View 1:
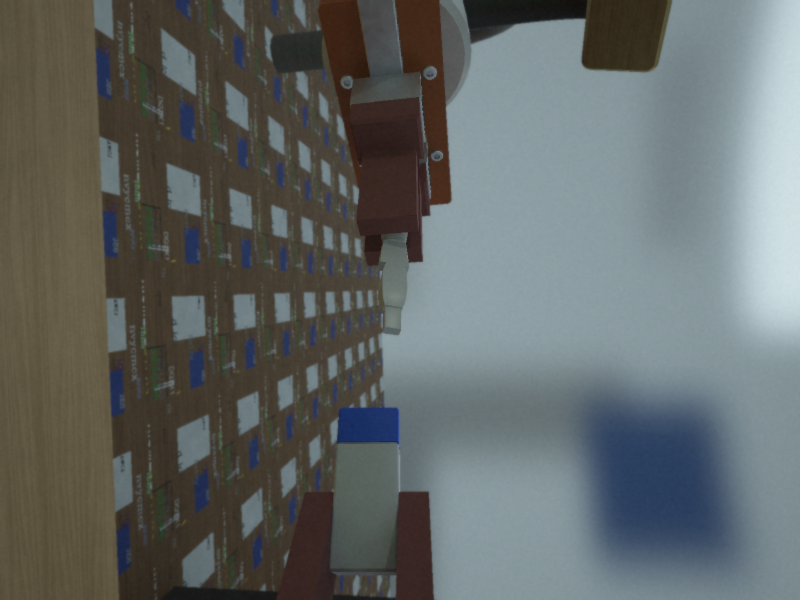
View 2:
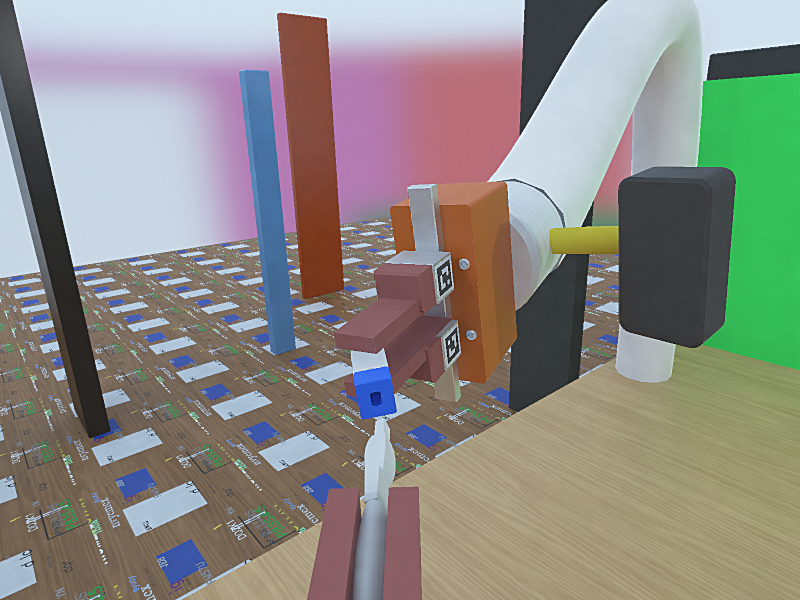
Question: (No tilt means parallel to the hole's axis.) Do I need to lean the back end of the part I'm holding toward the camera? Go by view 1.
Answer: Yes.
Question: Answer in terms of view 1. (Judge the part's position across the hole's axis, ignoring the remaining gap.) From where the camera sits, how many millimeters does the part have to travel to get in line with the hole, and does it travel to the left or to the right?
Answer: 5 mm, to the left
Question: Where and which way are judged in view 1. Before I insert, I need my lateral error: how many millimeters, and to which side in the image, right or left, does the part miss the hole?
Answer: 5 mm, right
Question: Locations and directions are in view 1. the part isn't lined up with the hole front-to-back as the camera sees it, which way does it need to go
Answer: back, away from the camera
